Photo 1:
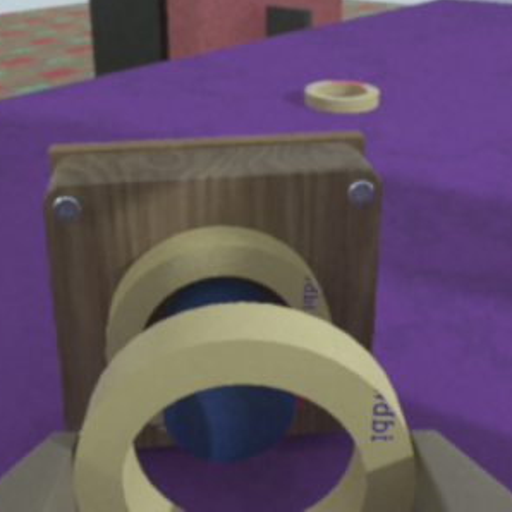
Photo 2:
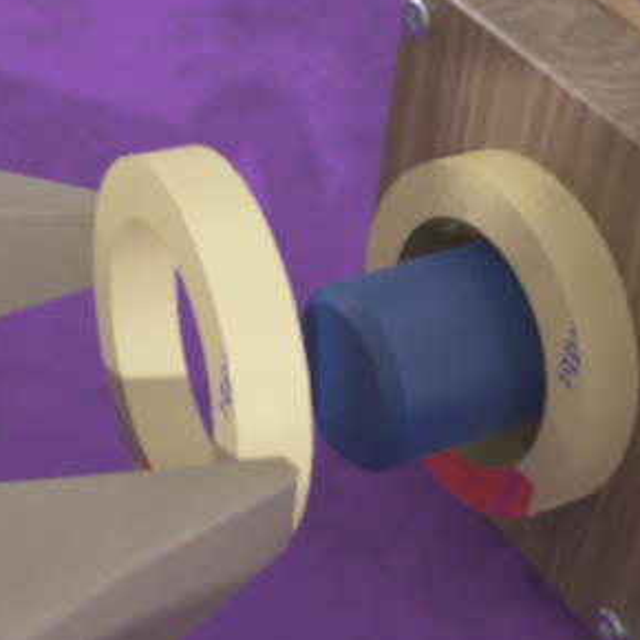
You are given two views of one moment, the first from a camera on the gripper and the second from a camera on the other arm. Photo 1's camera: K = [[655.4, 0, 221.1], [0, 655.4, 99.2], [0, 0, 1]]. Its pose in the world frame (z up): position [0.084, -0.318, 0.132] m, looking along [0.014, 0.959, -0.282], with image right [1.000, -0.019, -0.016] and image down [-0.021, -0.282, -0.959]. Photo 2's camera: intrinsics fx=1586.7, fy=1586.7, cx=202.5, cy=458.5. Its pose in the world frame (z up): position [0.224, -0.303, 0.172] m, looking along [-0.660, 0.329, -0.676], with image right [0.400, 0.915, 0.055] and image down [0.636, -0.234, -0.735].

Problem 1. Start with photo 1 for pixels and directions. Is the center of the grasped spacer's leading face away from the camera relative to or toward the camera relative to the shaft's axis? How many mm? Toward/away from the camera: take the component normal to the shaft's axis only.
toward, 11.4 mm
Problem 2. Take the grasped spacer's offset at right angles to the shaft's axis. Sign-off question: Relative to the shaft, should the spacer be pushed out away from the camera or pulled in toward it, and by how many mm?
Out away from the camera, 11.4 mm
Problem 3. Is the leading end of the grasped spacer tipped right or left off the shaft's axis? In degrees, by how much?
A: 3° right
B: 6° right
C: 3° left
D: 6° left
B
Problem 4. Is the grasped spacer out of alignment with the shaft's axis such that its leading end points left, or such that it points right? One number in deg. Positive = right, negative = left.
6
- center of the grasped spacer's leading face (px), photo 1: [243, 438]
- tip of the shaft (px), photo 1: [230, 415]
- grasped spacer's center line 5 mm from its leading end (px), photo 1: [243, 464]
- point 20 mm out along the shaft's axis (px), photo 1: [244, 508]
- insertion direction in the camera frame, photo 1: [-0.09, -0.28, 0.96]
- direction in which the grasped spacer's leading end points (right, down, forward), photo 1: [0.02, -0.28, 0.96]
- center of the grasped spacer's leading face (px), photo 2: [227, 350]
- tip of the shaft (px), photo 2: [337, 383]
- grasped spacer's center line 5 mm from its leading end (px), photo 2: [189, 358]
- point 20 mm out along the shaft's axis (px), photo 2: [204, 424]
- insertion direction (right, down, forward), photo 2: [0.88, -0.28, 0.38]
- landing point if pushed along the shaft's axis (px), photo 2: [349, 315]
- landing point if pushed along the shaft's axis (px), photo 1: [231, 364]
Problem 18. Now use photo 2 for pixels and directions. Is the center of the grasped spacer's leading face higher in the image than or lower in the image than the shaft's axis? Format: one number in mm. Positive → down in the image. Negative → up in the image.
-8.0
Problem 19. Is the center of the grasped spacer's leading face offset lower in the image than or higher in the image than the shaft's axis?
higher
